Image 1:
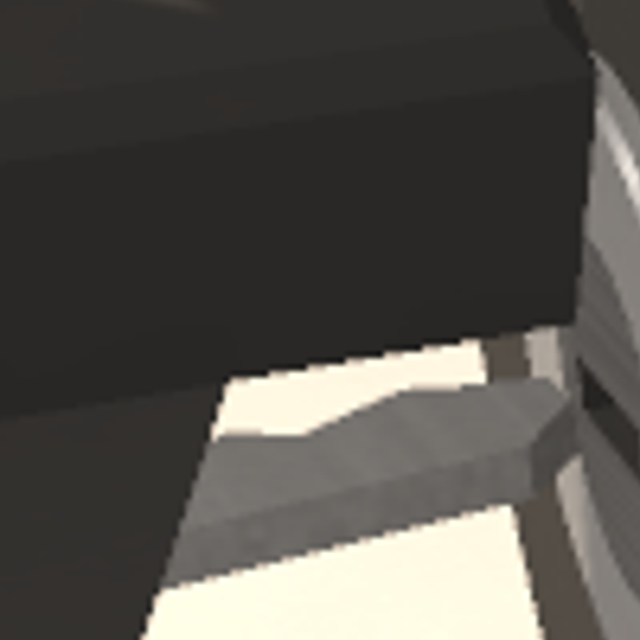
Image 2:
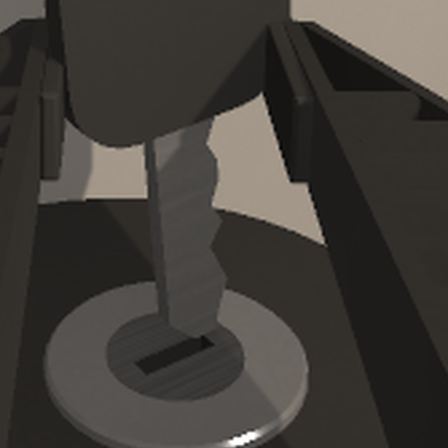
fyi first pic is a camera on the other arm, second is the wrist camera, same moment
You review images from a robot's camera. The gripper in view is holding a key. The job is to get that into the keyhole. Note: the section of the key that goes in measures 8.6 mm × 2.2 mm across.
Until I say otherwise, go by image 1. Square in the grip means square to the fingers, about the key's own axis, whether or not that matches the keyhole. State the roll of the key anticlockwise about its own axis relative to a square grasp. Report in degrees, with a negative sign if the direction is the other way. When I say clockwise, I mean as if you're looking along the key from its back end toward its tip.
31.3

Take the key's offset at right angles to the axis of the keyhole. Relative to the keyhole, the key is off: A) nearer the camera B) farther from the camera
B

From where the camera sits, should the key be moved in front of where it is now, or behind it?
in front

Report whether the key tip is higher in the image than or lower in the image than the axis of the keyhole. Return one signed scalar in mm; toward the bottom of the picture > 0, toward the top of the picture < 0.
-0.6

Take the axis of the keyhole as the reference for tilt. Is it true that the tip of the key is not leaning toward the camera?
Yes
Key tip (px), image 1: [563, 414]
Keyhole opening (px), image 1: [611, 420]
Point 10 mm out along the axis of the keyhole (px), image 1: [354, 472]
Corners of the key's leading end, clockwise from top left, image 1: [548, 376], [572, 399], [578, 451], [554, 428]
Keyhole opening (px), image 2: [174, 353]
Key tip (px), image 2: [199, 328]
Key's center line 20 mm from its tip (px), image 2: [186, 163]
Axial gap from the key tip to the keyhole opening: 0.9 mm
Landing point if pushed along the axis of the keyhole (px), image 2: [199, 335]
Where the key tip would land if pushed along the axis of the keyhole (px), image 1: [586, 409]
